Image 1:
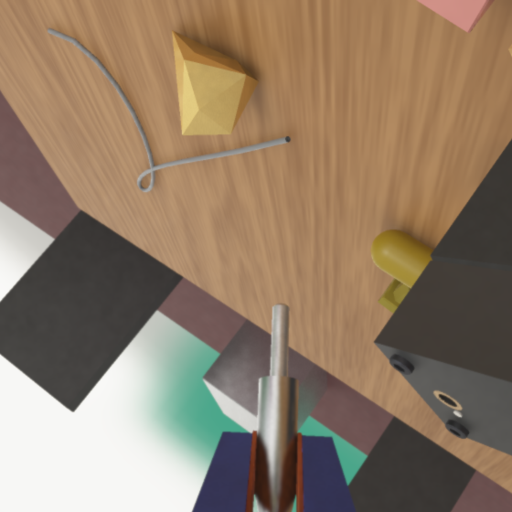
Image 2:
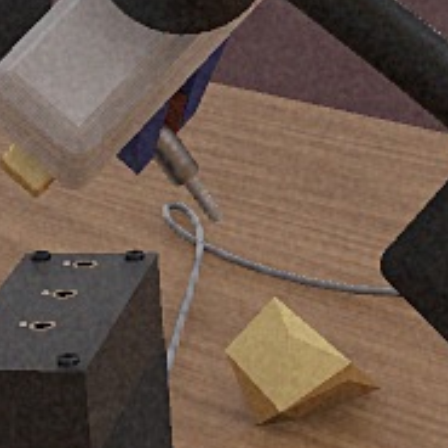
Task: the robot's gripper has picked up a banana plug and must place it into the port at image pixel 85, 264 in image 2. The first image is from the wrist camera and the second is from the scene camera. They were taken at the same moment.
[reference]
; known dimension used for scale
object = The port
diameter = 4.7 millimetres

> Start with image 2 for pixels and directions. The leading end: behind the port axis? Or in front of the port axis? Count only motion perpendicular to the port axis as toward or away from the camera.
Behind

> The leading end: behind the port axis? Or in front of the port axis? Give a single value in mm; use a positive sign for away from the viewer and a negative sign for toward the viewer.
21.1

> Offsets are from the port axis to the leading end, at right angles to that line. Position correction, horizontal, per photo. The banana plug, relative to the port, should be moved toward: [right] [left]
Left

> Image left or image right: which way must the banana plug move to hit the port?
Image left

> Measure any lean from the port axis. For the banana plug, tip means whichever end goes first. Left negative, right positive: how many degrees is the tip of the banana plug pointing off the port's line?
28°

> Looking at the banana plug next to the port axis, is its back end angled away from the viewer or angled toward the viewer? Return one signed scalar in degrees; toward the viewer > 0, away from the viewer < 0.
20
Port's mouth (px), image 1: [447, 400]
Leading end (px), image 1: [281, 305]
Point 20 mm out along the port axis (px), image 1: [399, 474]
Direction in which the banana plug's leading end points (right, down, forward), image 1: [0.06, -0.93, 0.36]
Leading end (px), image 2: [217, 219]
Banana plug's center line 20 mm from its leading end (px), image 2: [181, 169]
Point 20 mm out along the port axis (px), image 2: [79, 193]
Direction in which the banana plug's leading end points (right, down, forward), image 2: [0.53, 0.64, 0.56]
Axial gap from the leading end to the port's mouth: 4.0 mm
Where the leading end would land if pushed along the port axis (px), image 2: [218, 232]
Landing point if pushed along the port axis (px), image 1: [290, 292]

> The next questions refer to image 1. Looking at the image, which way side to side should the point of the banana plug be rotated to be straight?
Right

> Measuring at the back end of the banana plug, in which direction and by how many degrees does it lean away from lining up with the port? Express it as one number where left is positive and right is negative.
-34°
